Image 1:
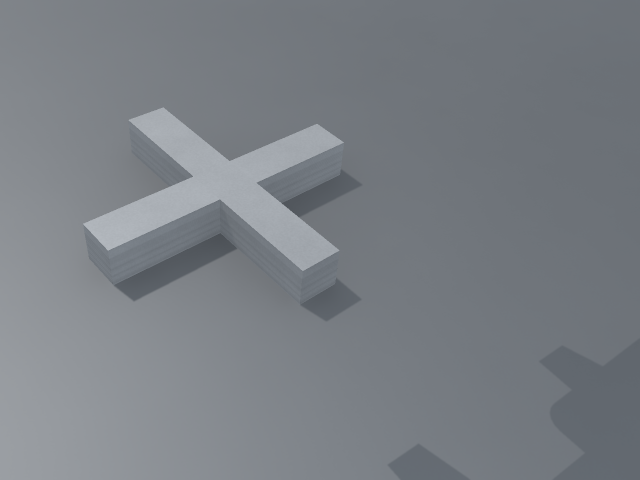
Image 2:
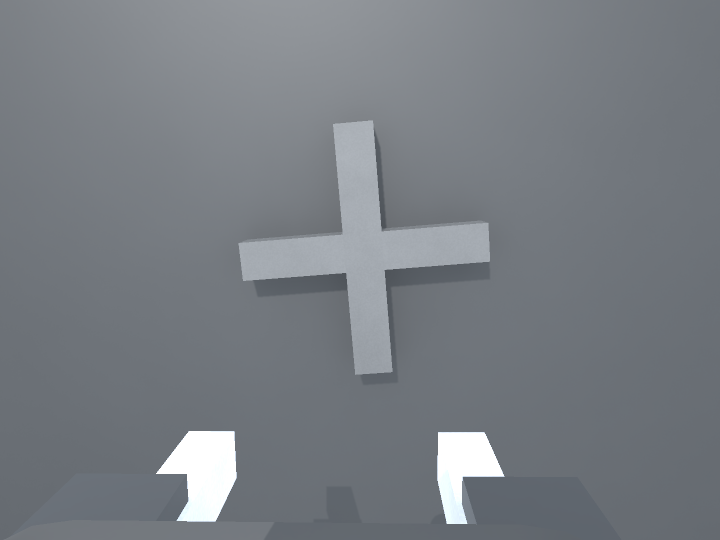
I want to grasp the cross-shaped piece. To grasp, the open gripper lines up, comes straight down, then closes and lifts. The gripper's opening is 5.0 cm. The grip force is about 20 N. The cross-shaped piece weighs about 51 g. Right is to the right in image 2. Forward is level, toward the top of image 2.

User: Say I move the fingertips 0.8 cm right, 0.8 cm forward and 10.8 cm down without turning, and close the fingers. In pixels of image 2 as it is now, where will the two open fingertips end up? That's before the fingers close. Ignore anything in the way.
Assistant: [317, 318] and [428, 318]

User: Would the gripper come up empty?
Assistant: No.

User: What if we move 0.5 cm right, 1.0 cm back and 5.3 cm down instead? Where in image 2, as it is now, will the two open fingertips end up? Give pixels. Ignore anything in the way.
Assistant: [289, 406] and [432, 407]

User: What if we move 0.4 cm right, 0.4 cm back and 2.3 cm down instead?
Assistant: [271, 427] and [442, 428]
